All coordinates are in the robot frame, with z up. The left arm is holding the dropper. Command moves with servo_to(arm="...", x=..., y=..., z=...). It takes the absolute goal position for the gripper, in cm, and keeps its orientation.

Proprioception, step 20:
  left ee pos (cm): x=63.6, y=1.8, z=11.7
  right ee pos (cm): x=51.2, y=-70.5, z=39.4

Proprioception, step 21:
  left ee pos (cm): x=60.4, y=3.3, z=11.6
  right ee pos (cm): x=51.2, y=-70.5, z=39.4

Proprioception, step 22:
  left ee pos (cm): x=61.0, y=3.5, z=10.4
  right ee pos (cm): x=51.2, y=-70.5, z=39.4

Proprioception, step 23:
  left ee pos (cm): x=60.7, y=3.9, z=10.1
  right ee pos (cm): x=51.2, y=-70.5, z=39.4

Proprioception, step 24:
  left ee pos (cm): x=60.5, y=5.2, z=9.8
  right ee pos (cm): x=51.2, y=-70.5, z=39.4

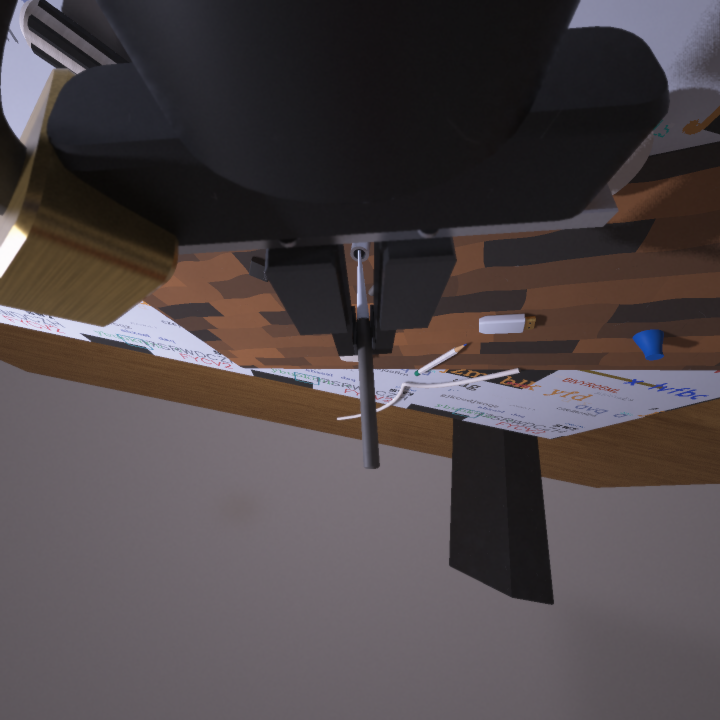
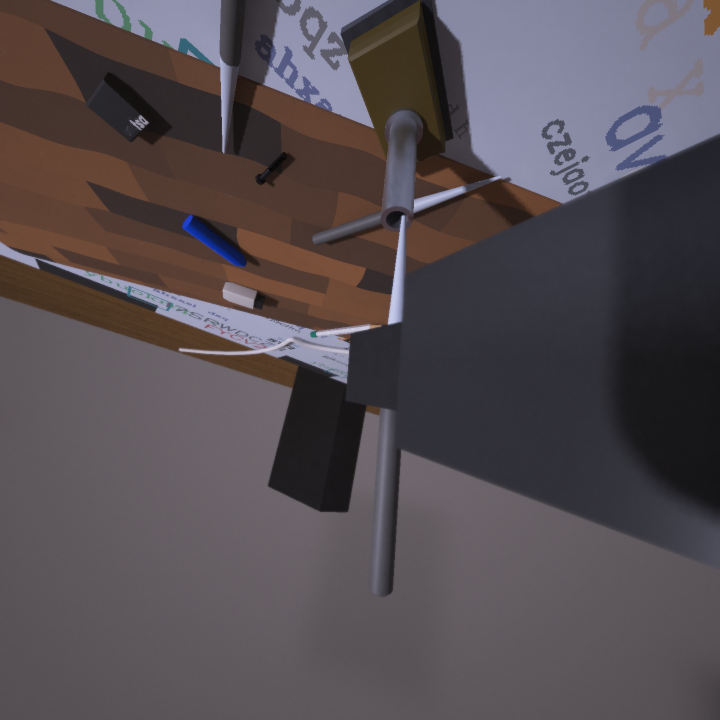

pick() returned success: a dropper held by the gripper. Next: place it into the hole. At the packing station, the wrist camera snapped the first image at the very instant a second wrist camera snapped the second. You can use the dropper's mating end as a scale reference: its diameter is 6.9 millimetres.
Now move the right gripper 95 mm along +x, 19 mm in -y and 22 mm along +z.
servo_to(arm="right", x=60.7, y=-72.4, z=41.6)
